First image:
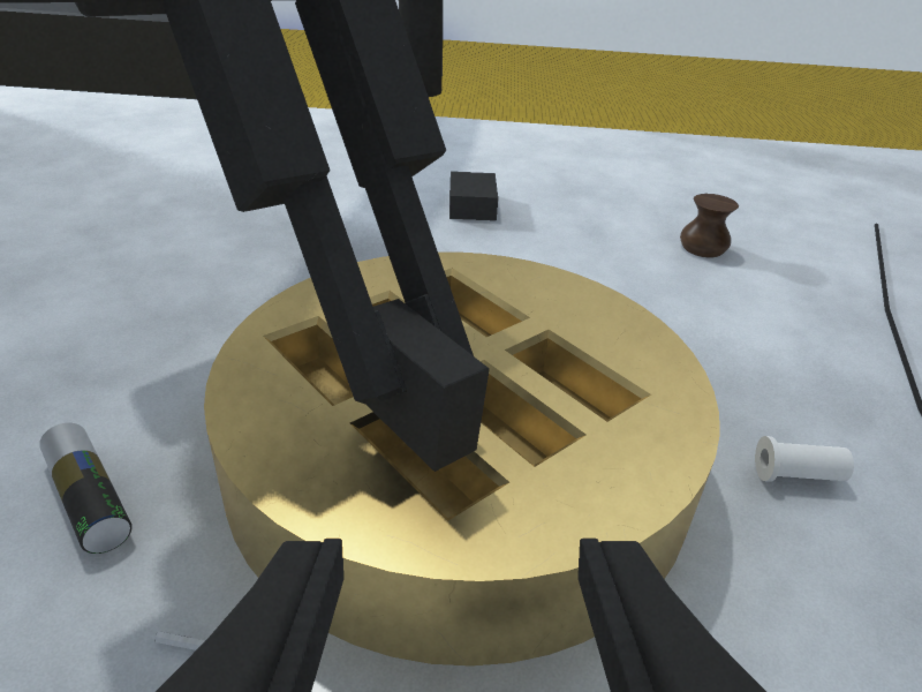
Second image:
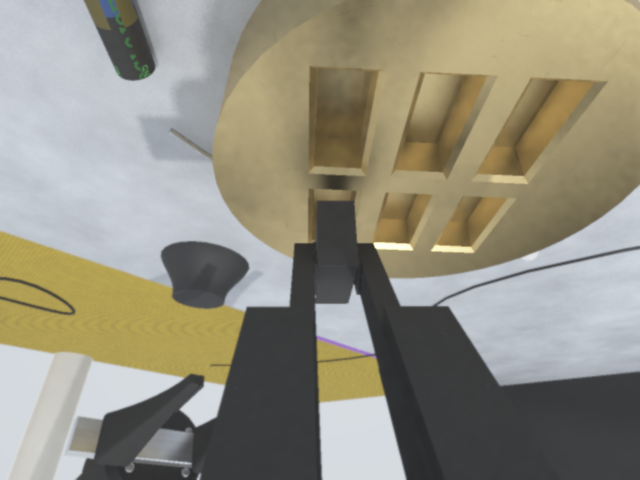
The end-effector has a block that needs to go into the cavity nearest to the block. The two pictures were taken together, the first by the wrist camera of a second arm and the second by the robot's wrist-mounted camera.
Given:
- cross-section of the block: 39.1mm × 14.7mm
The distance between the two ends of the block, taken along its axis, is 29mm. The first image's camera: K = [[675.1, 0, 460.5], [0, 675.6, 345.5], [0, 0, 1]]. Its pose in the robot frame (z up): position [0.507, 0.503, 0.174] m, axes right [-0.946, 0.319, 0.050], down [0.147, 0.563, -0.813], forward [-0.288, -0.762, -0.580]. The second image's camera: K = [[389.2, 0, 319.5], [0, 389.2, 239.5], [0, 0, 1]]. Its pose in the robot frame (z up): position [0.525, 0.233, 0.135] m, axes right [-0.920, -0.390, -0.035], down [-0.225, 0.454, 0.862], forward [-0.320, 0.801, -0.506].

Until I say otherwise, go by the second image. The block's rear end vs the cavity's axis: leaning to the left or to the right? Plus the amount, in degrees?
right, 2.8 deg
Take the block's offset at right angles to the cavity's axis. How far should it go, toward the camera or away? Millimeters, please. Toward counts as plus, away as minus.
-7 mm
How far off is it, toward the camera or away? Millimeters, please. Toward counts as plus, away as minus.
+7 mm
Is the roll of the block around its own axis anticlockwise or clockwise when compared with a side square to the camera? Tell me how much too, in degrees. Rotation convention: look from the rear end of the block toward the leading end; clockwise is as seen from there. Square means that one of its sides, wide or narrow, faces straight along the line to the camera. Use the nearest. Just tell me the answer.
clockwise, 4.5 deg
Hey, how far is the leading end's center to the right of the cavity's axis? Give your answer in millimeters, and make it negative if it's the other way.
0
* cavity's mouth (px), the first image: [426, 451]
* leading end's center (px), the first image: [412, 421]
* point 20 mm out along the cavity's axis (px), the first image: [427, 397]
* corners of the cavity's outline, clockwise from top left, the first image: [358, 423], [407, 400], [499, 481], [448, 512]
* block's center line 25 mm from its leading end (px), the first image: [418, 349]
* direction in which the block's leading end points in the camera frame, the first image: [-0.10, 0.82, 0.56]
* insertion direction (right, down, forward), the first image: [-0.05, 0.81, 0.58]
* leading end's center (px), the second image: [332, 225]
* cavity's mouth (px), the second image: [332, 221]
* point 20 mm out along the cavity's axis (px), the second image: [331, 259]
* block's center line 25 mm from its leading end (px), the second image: [334, 279]
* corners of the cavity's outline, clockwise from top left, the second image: [313, 191], [357, 193], [347, 244], [311, 243]
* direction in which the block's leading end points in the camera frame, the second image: [-0.01, -0.87, 0.49]
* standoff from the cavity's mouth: 7 mm
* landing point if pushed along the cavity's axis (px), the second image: [332, 212]
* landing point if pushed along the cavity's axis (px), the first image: [412, 438]
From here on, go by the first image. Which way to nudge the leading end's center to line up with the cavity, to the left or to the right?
right
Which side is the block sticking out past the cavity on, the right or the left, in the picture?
left
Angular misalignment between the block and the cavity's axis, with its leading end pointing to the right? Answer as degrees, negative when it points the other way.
-3.0
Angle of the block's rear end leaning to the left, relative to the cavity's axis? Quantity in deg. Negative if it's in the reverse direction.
-3.0
